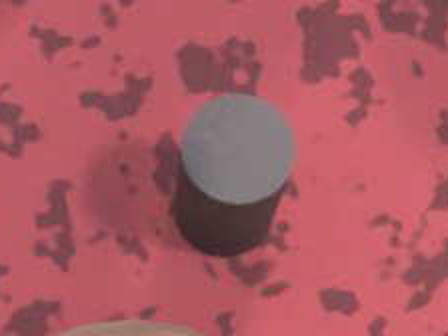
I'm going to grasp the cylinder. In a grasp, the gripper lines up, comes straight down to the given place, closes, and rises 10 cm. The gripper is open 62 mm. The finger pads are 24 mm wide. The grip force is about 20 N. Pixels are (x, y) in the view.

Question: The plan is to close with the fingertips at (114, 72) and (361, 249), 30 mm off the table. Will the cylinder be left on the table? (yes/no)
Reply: no
